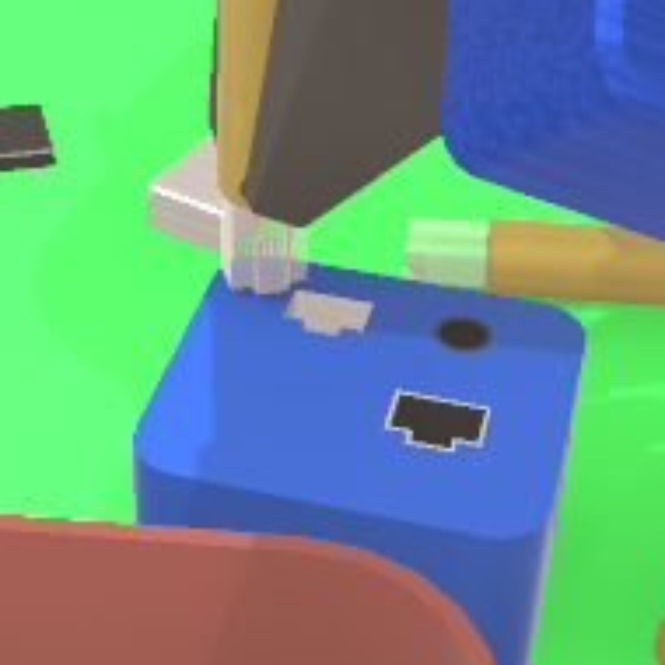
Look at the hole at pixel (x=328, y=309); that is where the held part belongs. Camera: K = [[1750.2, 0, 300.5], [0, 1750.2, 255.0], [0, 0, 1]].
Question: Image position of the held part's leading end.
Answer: [263, 273]
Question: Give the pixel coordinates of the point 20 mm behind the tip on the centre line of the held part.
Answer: [267, 157]
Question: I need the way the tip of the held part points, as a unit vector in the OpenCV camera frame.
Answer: [-0.04, 0.84, 0.54]
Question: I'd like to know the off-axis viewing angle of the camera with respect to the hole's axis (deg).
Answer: 53
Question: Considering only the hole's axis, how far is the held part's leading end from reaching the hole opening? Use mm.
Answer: 1.4 mm
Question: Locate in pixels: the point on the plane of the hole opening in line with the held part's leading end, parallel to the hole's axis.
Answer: [263, 281]
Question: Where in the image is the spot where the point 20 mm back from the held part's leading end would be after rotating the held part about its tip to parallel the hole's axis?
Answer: [266, 160]
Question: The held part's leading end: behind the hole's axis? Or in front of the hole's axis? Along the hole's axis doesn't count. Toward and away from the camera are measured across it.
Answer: behind
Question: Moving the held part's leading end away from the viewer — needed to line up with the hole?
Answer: no
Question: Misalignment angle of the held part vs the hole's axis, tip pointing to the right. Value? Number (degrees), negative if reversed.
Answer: 0
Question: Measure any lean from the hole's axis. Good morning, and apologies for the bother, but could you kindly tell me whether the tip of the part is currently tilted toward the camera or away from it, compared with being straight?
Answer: Toward
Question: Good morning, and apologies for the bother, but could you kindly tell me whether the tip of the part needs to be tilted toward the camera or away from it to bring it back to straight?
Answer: Away
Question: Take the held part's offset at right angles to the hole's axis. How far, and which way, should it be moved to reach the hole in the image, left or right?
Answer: 9.9 mm right
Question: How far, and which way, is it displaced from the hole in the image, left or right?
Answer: 9.9 mm left
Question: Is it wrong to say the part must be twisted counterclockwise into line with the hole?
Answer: Yes
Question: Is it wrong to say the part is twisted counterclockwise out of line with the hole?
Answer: No
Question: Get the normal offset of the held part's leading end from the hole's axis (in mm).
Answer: 11.9
